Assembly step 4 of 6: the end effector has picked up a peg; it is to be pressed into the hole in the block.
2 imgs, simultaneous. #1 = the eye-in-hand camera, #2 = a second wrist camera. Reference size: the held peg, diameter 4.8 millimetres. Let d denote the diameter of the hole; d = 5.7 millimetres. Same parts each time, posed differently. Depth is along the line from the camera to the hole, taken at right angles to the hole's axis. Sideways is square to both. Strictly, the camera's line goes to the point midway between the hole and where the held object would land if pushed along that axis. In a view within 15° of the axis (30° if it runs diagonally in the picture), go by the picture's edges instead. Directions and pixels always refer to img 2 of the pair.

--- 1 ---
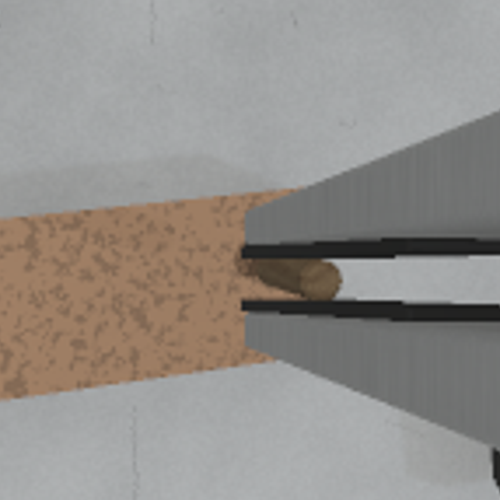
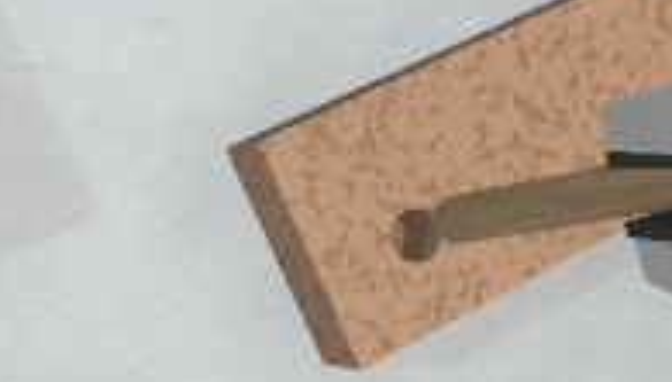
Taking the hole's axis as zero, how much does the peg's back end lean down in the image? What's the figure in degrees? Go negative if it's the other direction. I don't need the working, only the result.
-4
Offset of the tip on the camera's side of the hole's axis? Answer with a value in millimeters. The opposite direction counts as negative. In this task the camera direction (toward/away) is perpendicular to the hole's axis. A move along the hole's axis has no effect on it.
0
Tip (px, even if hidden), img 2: [450, 220]

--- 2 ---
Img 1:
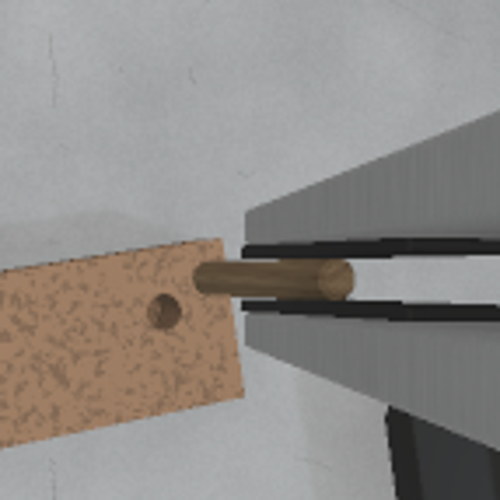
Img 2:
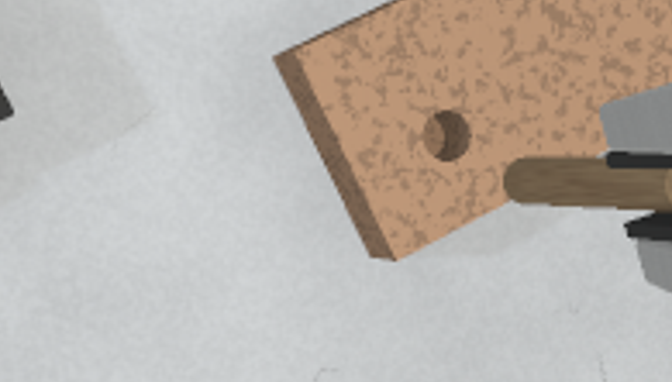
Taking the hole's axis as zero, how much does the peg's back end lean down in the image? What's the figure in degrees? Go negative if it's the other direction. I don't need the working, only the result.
0
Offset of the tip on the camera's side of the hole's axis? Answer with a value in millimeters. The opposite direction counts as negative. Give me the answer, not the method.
-2
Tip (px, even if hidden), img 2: [522, 180]

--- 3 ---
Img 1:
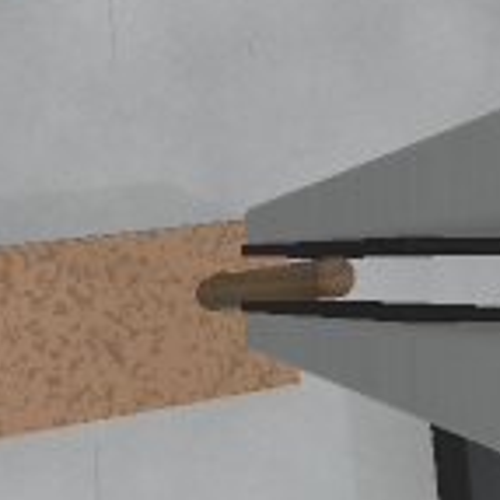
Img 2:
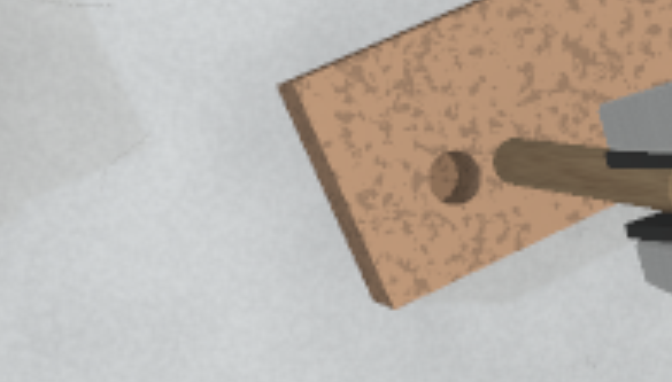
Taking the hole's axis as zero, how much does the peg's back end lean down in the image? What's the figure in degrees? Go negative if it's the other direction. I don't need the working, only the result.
2
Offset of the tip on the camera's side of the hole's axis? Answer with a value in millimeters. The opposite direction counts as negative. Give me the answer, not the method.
-4
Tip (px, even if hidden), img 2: [512, 161]

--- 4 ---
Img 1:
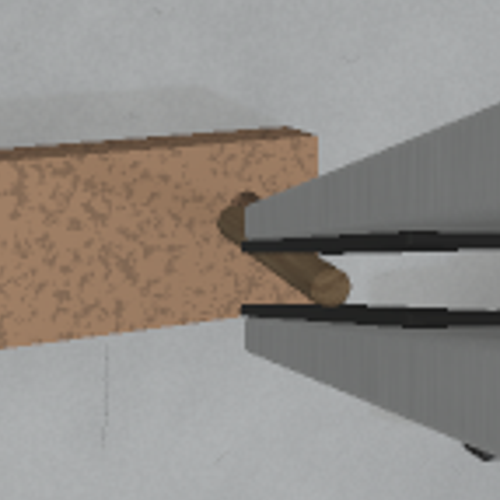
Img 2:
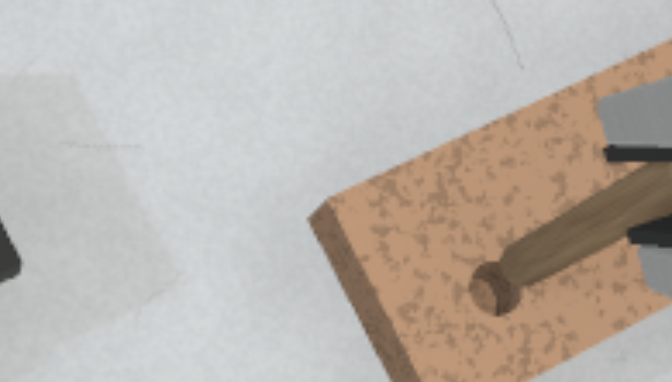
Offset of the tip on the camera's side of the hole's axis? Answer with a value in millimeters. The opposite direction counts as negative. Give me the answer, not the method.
-3
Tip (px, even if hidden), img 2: [520, 265]
